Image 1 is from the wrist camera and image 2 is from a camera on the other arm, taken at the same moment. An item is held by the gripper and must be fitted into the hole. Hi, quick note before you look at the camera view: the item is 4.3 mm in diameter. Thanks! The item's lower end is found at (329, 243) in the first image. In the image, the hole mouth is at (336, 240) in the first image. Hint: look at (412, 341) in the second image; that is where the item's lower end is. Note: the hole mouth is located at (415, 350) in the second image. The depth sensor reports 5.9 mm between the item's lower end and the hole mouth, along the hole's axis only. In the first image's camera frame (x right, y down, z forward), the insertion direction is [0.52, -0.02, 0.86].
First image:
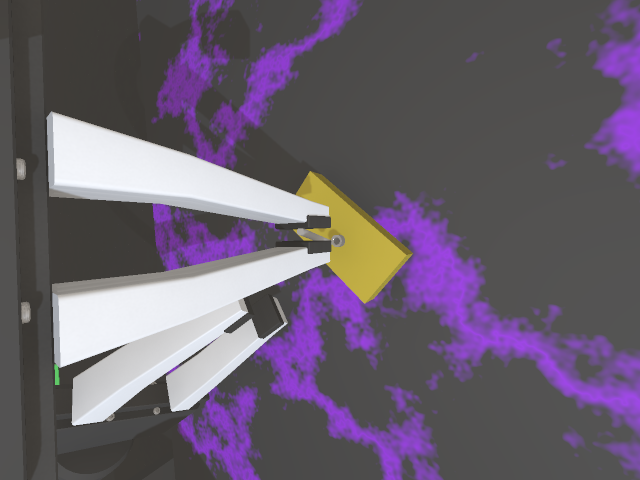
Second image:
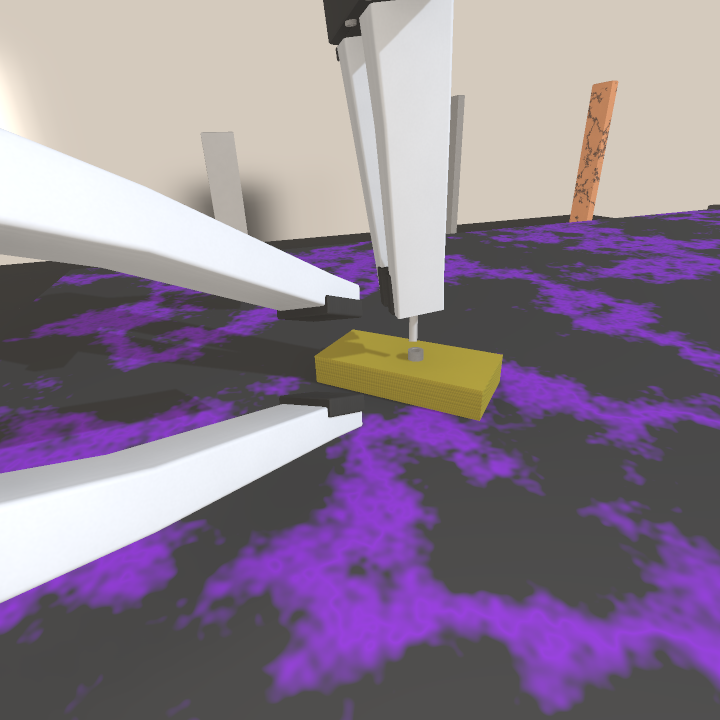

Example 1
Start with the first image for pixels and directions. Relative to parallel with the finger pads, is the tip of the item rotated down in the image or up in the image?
Down
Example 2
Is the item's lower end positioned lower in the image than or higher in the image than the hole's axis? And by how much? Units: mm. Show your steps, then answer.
Tip at (329, 243), hole at (336, 240)
Gap along the axis ≈ 5.9 mm
Pushed straight in, it lands at (333, 242)
Its miss has a component of 1.6 px down in the image
Scale that way ≈ 1.5 px/mm
Offset = 1.6 / 1.5 = 1.1 mm
=> Lower, 1.1 mm
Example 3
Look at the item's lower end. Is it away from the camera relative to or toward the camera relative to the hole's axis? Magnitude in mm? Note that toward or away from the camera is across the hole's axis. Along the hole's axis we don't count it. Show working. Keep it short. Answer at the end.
The first image: tip at (329, 243), hole at (336, 240)
The second image: tip at (412, 341), hole at (415, 350)
Let g be the gap along the axis, d the offset away from the first image's camera, and s the offset downward in the first image
s ≈ 1.1 mm
In the first image it looks 4.8 mm out along the axis: 0.49 g + 0.87 d - 0.01 s = 4.8
In the second image it looks 4.6 mm out along the axis: 0.91 g - 0.16 d - 0.38 s = 4.6
Solving: g = 5.9 mm, d = 2.2 mm
=> Away, 2.2 mm
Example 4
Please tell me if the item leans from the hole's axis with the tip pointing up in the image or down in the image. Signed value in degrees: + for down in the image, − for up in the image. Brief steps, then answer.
Tip at (329, 243)
30 mm back along its center line: (305, 233)
If it were straight, that would be at (301, 245)
The difference has a component of 11.3 px up in the image
At about 1.79 px/mm, that's 11.3 / 1.79 = 6.3 mm
Its tail end leans asin(6.3 / 30) = 12° that way, so its tip points down in the image
=> 12
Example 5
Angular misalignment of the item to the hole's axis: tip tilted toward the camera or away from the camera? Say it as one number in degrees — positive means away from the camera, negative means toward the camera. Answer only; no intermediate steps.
6
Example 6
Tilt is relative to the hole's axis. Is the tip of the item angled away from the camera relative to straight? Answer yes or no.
yes
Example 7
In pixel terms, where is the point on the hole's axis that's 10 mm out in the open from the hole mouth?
(328, 241)
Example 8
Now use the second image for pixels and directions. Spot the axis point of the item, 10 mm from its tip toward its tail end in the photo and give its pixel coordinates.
(413, 321)
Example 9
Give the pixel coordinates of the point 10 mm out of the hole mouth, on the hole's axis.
(416, 332)
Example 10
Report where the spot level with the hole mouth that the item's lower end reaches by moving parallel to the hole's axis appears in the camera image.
(412, 351)
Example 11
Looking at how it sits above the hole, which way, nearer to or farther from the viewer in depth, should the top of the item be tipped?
Toward the viewer
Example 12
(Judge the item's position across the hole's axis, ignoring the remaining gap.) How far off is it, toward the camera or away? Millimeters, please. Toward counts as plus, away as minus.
+1.8 mm
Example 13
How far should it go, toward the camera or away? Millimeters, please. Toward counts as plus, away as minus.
-1.8 mm
